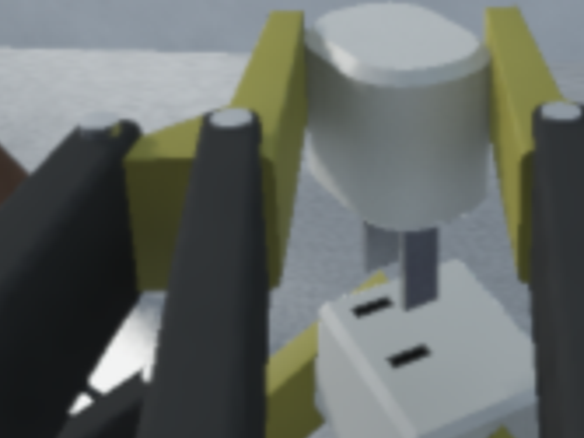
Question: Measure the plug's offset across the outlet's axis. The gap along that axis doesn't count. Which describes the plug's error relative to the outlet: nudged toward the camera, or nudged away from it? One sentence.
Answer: It's nudged toward the camera.
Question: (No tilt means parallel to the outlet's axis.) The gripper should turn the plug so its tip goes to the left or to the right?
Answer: So the tip goes to the left.
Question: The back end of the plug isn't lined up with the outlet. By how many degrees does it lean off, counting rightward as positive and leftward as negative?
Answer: -5°
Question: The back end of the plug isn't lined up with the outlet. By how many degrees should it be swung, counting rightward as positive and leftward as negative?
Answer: +5°
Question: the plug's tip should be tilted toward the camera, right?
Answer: no
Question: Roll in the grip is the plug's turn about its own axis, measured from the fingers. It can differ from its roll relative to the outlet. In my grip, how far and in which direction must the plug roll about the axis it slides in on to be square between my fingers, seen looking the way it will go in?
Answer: 30° clockwise
